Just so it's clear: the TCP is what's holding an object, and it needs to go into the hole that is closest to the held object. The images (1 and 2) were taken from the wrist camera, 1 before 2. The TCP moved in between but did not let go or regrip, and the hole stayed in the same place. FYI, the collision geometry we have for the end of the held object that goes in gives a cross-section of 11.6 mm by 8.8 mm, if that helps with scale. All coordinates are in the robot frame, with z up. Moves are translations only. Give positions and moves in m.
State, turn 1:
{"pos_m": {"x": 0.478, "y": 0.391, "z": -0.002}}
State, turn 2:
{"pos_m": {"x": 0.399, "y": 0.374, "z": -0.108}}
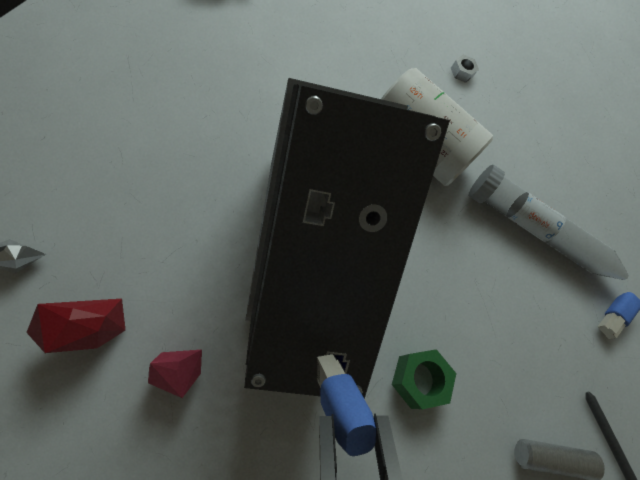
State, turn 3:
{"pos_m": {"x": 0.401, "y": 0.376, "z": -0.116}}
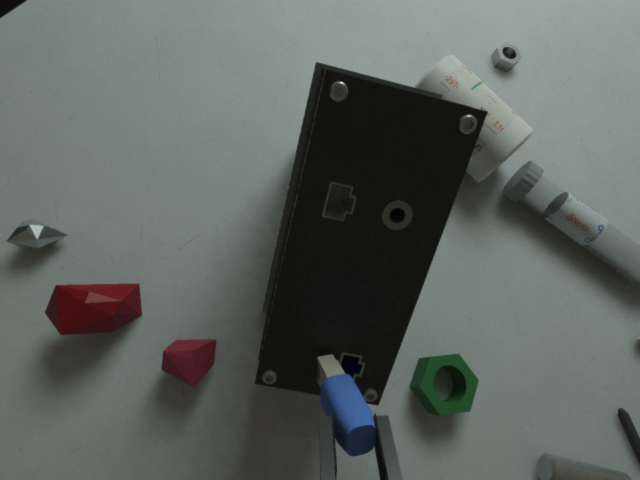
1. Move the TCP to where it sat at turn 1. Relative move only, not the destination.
{"x": 0.077, "y": 0.015, "z": 0.114}
